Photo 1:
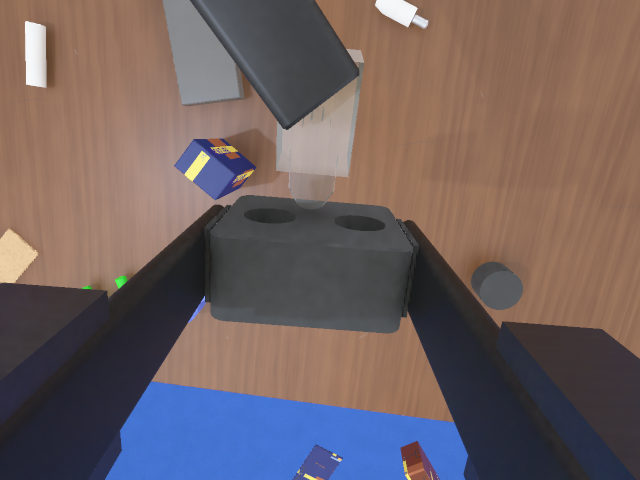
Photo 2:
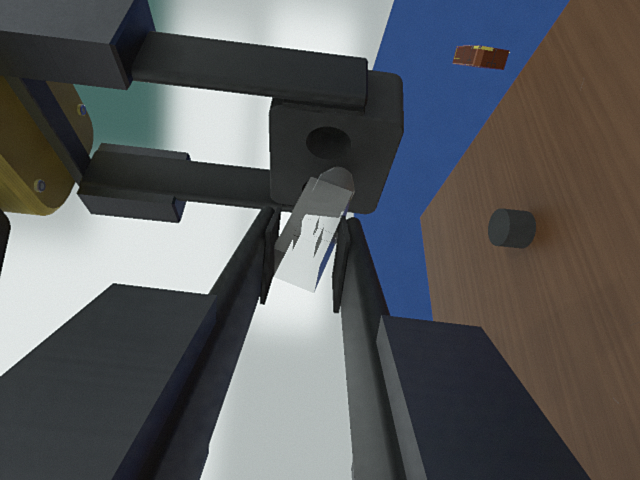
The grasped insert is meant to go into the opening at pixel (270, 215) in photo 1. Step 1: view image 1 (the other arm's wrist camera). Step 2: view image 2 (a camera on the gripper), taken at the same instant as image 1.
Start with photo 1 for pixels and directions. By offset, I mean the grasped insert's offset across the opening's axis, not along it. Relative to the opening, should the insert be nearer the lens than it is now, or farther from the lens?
Nearer
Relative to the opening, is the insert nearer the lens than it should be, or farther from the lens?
Farther
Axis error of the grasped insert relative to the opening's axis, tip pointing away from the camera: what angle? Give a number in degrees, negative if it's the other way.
16
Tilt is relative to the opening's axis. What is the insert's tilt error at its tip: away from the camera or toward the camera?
The tip is off by 16° away from the camera.
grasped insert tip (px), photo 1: (310, 201)
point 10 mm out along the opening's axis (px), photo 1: (272, 183)
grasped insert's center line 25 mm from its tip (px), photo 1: (316, 125)
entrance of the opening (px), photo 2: (328, 143)
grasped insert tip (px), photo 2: (341, 175)
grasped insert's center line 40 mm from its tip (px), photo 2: (299, 261)
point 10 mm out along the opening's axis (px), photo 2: (326, 165)
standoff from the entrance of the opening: 3.7 mm
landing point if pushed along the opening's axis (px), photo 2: (341, 168)
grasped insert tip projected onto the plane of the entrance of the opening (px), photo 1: (309, 213)
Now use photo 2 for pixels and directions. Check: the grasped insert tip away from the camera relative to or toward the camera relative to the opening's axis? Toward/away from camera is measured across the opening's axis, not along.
away
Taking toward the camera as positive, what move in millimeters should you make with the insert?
12.1 mm
